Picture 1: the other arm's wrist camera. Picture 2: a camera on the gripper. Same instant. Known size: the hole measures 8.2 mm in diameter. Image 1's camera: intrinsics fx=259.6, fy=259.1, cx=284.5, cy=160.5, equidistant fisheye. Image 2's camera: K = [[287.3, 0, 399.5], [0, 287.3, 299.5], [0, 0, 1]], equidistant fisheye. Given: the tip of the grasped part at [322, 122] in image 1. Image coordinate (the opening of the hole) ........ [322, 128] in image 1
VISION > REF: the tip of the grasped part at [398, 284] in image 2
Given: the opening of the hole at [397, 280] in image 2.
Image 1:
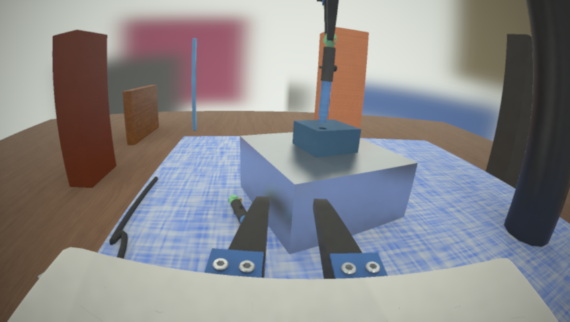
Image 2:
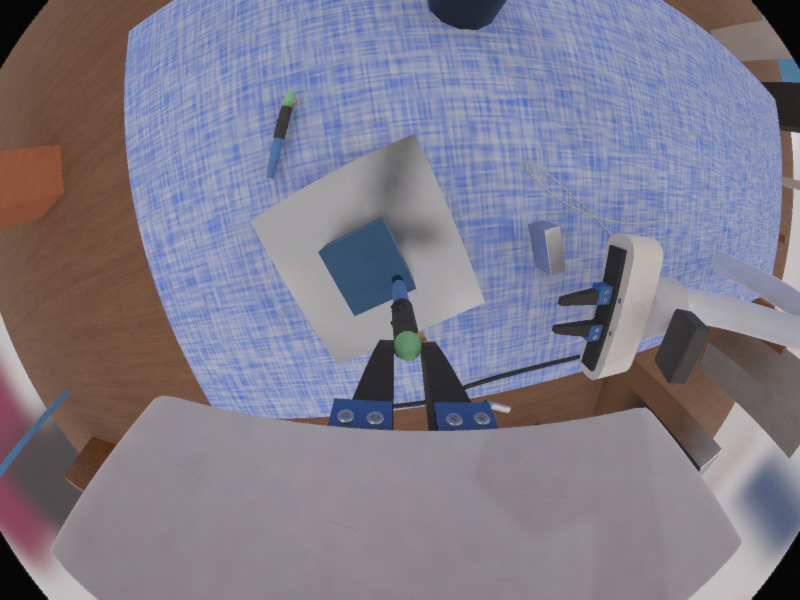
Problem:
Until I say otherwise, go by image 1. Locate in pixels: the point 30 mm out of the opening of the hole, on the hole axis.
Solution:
[325, 98]

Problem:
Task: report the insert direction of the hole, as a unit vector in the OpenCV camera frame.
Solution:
[-0.05, 0.94, 0.34]

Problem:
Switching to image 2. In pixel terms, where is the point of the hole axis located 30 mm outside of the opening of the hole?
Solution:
[398, 296]

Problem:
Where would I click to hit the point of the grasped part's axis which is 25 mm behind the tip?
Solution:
[400, 298]

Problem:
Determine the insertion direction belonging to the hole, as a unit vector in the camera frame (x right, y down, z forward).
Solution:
[-0.05, -0.39, 0.92]

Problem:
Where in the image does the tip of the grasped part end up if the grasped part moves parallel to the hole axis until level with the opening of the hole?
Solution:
[398, 281]

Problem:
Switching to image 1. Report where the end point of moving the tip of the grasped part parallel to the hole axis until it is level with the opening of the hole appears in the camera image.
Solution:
[321, 128]

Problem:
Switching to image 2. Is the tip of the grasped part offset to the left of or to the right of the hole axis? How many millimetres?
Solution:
1 mm right

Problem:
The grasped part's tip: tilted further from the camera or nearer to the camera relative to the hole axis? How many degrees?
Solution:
1° further

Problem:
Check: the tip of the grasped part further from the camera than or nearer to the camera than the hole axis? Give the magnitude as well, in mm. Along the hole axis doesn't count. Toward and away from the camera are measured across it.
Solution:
1 mm further

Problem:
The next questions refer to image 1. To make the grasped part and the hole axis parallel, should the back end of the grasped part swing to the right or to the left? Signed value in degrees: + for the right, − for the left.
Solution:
-1
